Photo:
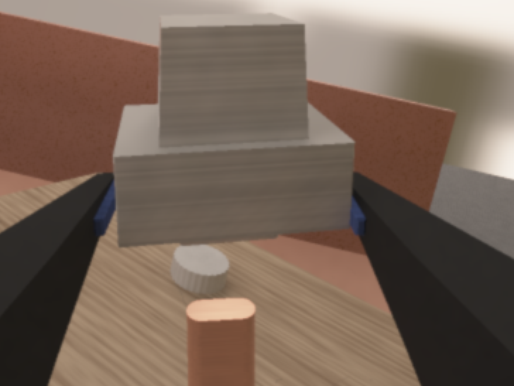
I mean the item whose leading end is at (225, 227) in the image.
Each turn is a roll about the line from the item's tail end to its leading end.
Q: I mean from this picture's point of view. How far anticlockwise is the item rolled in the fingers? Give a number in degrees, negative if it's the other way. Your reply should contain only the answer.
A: 8
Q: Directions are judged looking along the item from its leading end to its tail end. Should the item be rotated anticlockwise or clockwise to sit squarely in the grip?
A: anticlockwise
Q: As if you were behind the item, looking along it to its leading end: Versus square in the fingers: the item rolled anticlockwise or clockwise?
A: anticlockwise
